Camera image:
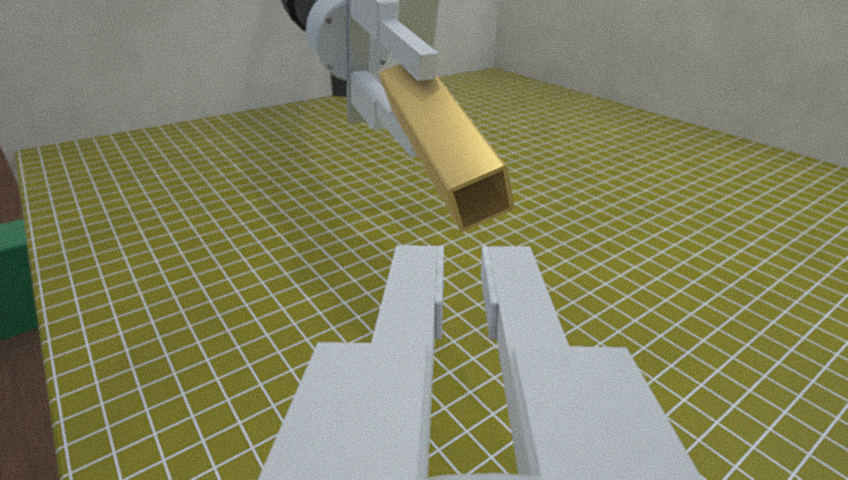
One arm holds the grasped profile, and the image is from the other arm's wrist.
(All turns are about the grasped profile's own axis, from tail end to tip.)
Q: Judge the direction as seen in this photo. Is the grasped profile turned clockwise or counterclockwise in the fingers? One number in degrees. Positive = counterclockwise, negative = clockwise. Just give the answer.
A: +21
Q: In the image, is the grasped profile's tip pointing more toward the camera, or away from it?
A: toward
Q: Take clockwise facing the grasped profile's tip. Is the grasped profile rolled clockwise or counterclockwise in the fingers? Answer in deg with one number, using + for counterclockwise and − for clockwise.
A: +21
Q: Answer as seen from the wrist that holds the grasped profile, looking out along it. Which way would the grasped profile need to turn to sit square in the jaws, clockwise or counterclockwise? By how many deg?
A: 21 degrees counterclockwise
